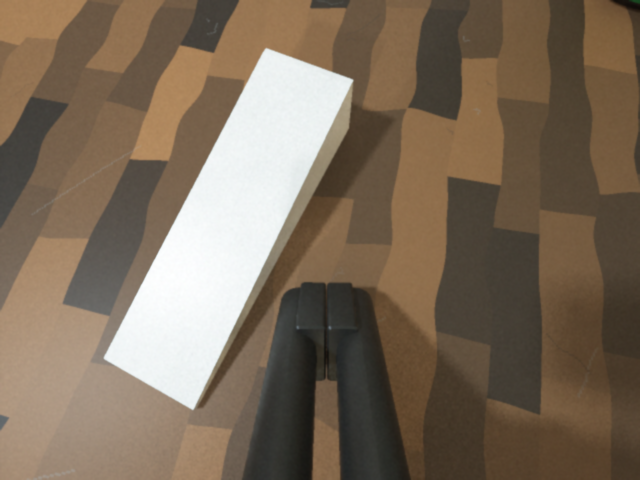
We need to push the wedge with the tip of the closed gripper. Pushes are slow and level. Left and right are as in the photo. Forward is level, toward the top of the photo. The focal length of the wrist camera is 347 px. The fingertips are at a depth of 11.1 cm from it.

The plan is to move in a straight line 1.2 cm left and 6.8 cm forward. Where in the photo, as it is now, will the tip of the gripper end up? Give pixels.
[295, 128]

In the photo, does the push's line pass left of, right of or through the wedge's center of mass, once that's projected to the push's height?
Right of it

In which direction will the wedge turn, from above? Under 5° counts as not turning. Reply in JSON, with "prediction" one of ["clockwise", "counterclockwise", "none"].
{"prediction": "counterclockwise"}

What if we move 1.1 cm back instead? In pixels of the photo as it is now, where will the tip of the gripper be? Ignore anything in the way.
[326, 342]

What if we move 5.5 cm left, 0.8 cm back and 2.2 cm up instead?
[112, 324]
